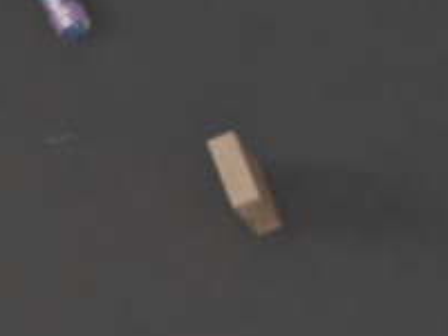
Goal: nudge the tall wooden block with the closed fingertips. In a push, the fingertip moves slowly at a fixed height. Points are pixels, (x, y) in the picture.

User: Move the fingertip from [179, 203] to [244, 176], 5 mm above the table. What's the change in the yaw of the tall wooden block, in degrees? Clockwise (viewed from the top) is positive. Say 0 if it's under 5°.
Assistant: 37
